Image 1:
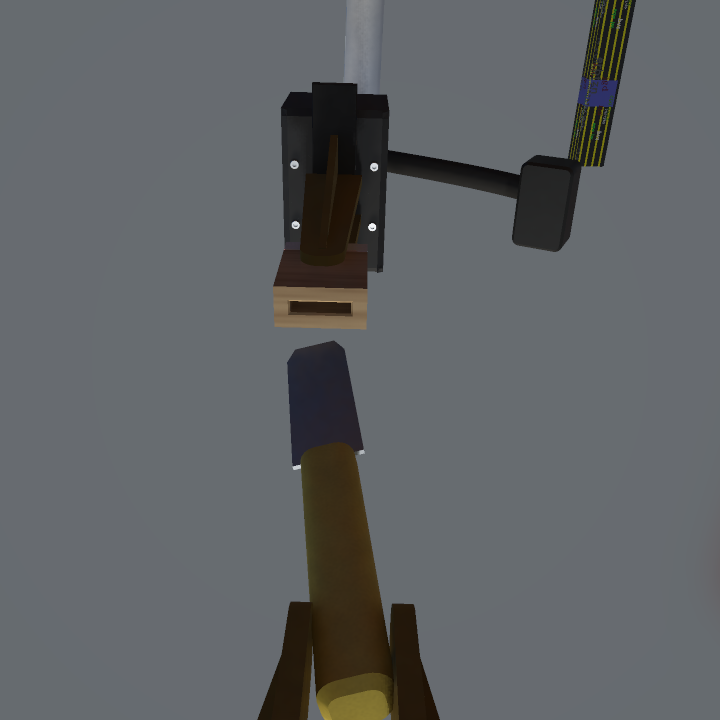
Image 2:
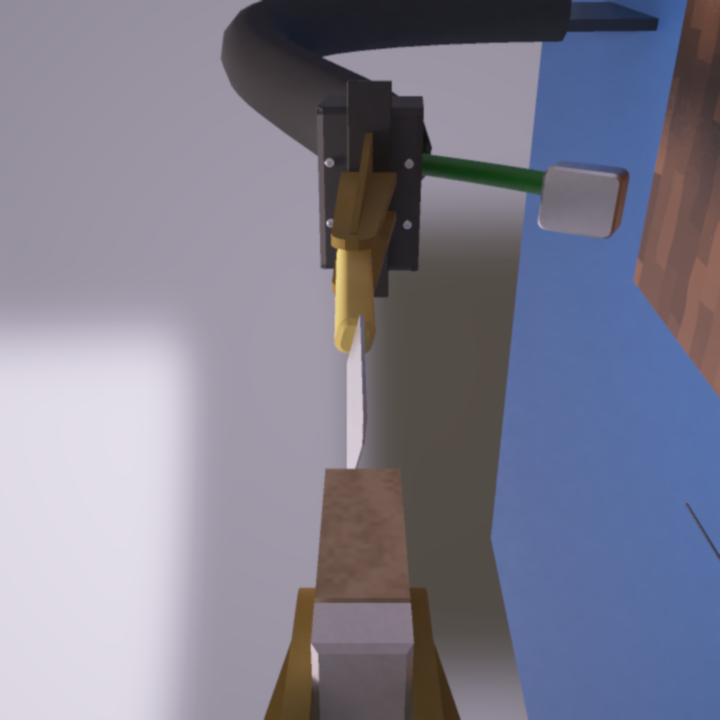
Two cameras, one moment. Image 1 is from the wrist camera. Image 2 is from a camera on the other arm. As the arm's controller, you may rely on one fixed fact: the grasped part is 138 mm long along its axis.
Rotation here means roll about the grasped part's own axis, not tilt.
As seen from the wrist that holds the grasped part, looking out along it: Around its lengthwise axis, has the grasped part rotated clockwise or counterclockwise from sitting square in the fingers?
counterclockwise
